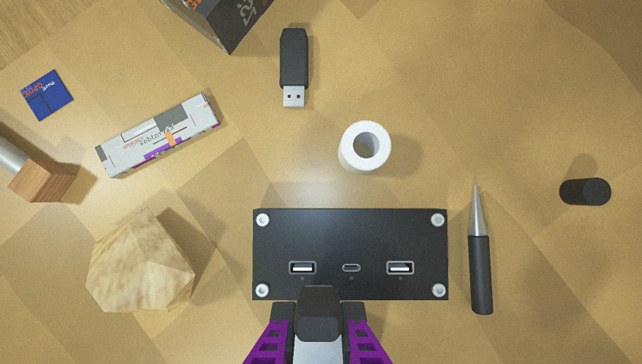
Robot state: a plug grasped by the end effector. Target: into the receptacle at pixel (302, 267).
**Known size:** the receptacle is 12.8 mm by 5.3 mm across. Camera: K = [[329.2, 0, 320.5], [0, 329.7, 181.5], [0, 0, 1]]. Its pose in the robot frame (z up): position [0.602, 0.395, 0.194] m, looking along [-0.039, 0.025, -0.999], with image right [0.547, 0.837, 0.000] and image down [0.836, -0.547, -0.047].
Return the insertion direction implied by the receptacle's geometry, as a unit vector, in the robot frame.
[0.00, 0.00, -1.00]
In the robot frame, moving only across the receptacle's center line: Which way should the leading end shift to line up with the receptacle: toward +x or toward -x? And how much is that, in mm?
9 mm -x
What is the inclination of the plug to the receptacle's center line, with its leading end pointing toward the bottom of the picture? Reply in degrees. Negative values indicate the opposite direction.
0
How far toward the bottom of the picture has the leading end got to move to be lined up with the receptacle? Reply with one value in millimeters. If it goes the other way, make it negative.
-5
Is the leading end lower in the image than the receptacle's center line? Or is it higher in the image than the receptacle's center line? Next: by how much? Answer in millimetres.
5 mm lower
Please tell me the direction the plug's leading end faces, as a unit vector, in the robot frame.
[0.00, 0.00, -1.00]
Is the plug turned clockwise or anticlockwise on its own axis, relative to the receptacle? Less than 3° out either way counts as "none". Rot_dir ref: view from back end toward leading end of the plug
none
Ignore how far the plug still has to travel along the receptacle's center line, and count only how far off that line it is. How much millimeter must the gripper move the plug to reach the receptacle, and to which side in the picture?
9 mm to the left
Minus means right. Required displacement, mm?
9 mm
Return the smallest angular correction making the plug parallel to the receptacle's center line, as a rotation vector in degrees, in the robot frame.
[0, 0, 0]
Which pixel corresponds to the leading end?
(318, 290)
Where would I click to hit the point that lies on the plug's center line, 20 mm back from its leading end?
(318, 304)
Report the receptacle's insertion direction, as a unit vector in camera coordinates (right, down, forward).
[0.00, 0.05, 1.00]
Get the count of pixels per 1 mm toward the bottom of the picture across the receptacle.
1.9
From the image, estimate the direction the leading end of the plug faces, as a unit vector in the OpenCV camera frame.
[0.00, 0.05, 1.00]
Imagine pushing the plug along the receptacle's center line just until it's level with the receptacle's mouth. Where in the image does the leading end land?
(319, 277)
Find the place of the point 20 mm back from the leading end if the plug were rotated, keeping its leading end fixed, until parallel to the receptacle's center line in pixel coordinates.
(318, 304)
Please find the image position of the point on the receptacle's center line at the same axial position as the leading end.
(299, 278)
